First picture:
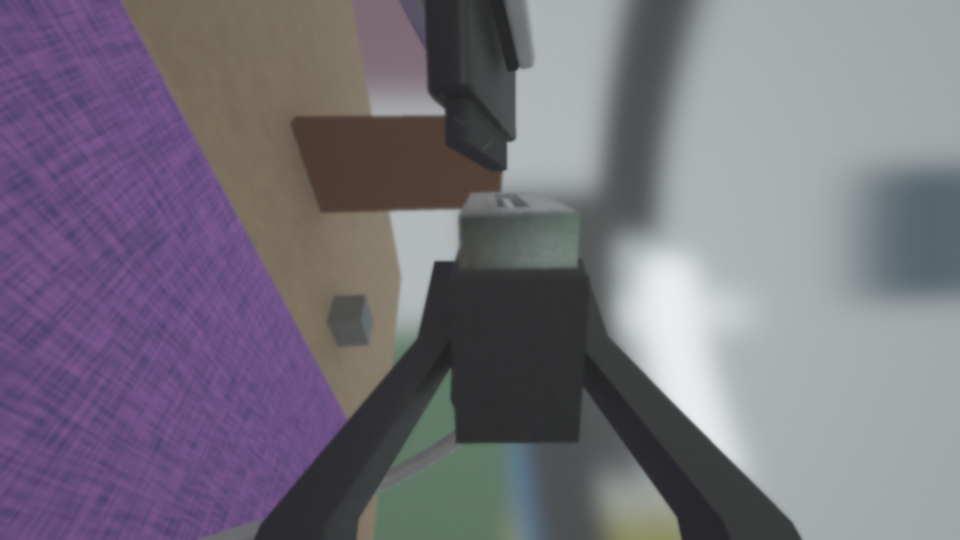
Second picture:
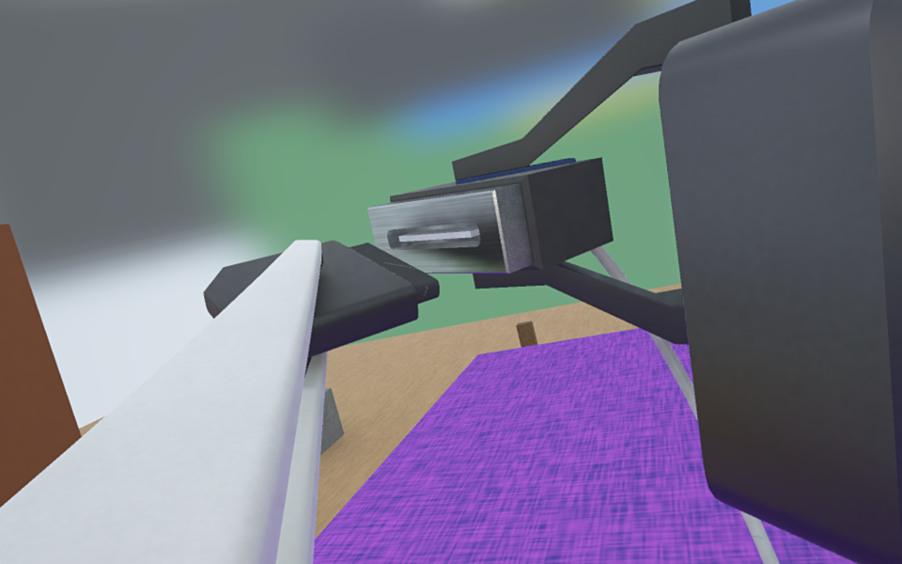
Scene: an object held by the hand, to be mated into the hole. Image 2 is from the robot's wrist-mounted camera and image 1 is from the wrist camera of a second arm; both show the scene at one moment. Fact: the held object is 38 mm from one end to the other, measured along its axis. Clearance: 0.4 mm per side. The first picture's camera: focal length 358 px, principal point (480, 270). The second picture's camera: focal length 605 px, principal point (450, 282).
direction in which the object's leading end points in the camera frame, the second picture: [0.81, -0.26, 0.53]
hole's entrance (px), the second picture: (430, 237)
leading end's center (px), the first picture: (482, 160)
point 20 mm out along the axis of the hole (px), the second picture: (354, 259)
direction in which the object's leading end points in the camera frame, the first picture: [0.02, 0.99, 0.12]

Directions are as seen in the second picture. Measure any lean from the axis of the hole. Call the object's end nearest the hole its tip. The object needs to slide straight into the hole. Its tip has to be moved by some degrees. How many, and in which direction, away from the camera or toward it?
9 degrees, away from the camera.

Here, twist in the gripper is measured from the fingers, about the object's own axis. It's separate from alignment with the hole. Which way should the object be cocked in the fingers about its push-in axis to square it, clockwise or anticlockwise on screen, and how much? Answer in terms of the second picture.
clockwise, 3°
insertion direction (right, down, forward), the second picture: [0.71, -0.26, 0.66]

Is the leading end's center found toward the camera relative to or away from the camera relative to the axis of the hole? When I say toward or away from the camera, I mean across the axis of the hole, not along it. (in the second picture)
away

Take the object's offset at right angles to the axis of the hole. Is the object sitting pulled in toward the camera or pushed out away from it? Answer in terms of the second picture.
Pushed out away from the camera, 3.7 mm.
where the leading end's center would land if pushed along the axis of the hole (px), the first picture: (482, 198)
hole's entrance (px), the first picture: (508, 199)

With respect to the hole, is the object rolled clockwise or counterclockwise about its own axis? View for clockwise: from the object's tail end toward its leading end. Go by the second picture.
clockwise

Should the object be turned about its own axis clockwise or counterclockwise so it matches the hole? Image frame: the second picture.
counterclockwise
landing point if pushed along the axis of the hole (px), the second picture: (425, 259)
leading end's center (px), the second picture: (400, 267)
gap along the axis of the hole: 7.1 mm
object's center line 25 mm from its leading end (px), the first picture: (479, 19)
